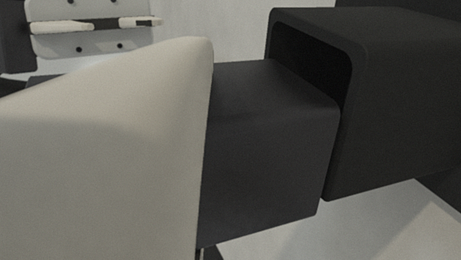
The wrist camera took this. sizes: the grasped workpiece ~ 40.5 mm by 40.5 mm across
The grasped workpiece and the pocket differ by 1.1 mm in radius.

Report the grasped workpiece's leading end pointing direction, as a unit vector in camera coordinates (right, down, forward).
[0.92, -0.11, 0.37]
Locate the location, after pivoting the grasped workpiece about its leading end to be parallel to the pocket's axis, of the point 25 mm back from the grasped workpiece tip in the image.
x=220, y=144
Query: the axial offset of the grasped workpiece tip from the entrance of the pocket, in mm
2.0 mm
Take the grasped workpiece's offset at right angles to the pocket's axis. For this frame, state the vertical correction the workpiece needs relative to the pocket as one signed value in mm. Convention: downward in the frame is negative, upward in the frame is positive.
+11.2 mm
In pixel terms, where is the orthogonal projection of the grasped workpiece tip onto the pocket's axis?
x=291, y=98
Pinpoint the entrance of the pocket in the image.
x=296, y=97
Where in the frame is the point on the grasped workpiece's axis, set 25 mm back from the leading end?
x=220, y=144
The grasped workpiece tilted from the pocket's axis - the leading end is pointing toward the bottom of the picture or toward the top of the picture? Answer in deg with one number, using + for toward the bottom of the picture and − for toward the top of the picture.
0
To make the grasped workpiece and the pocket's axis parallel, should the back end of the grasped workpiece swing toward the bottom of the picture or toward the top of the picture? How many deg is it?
0°
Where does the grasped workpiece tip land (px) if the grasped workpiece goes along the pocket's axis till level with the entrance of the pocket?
x=295, y=131
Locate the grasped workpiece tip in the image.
x=290, y=132
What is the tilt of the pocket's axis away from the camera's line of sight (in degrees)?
57°
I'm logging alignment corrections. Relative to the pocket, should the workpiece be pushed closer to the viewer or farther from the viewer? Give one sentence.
It should be pushed closer to the viewer.
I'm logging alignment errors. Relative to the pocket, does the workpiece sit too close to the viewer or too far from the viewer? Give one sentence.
It sits too far from the viewer.
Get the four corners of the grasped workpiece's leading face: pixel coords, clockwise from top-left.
x=269, y=55, x=344, y=105, x=315, y=221, x=257, y=149
